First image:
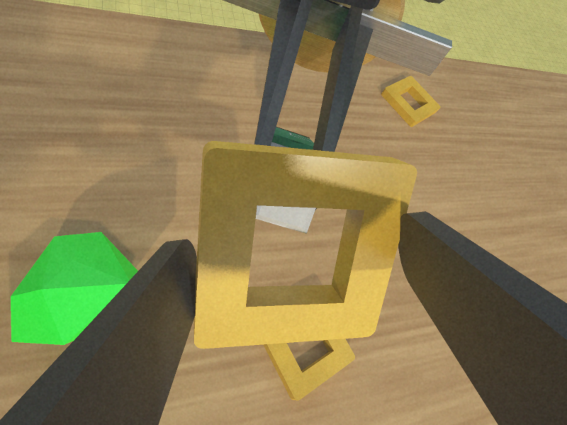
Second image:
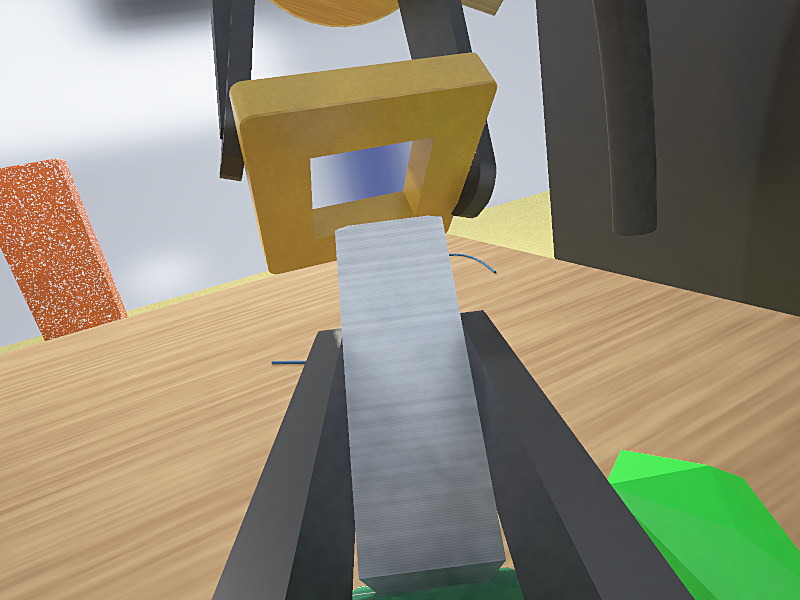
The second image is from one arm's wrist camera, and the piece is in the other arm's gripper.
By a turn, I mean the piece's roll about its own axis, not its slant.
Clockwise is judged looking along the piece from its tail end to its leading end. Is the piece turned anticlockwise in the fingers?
no

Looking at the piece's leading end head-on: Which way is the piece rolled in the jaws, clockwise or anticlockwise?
anticlockwise

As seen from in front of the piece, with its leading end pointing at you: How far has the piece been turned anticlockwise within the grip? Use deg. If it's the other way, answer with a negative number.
15

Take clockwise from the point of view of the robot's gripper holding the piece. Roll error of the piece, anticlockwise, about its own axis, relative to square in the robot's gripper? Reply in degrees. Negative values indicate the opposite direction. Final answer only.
-15
